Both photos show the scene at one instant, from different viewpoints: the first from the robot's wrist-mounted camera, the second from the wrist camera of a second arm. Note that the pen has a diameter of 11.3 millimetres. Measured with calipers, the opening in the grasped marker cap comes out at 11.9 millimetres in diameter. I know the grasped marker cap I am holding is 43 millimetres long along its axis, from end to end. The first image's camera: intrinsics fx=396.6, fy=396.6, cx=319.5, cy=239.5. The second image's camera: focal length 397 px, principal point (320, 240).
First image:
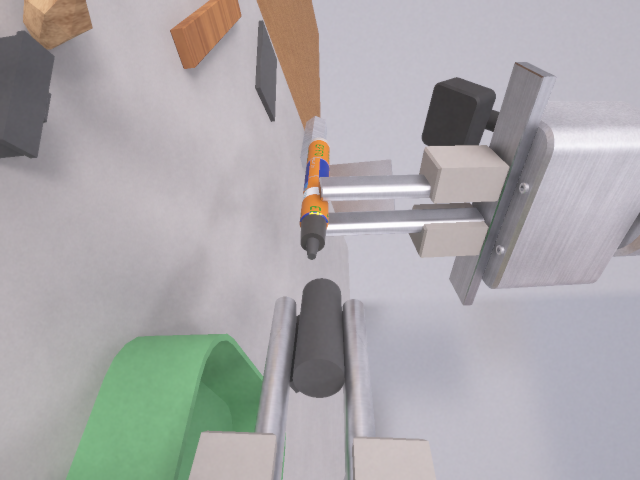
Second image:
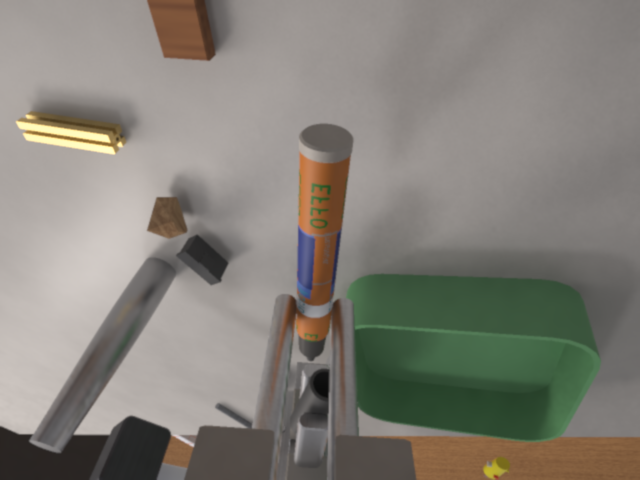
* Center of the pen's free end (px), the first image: (311, 256)
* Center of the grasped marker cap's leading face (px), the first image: (321, 294)
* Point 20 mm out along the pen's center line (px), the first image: (309, 292)
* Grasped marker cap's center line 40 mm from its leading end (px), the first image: (318, 371)
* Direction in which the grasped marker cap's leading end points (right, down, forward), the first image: [0.02, -0.44, 0.90]
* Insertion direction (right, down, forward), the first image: [0.03, -0.61, 0.79]
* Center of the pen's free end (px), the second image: (310, 357)
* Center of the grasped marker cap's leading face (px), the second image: (326, 384)
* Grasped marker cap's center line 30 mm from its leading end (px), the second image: (310, 412)
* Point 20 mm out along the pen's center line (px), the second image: (309, 380)
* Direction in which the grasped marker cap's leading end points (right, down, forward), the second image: [0.25, -0.69, -0.68]
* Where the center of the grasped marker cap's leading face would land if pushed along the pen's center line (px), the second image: (328, 369)
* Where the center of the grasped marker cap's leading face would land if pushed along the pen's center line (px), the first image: (322, 271)
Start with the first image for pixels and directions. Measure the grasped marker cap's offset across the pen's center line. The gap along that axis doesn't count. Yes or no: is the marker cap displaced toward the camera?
No
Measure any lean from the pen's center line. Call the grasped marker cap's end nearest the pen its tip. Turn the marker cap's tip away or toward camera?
toward
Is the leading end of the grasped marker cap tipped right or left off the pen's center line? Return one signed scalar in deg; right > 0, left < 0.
+0.4
